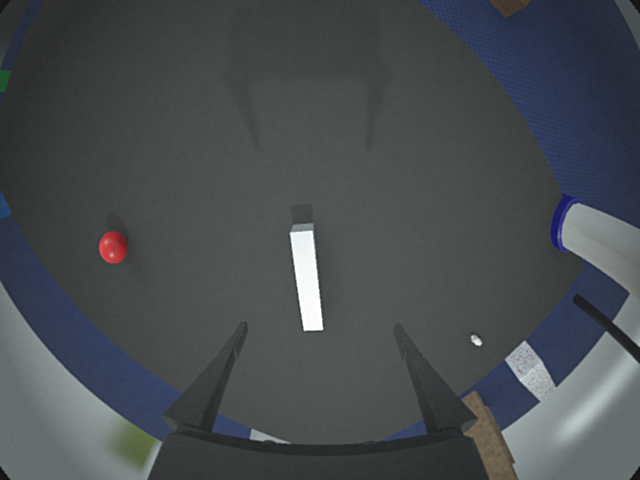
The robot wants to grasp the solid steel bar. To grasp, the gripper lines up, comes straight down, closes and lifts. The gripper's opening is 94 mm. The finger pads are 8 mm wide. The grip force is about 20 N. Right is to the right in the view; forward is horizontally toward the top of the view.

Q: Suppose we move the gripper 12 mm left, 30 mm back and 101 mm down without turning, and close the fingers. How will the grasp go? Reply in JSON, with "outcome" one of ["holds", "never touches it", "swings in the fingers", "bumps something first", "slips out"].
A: {"outcome": "never touches it"}
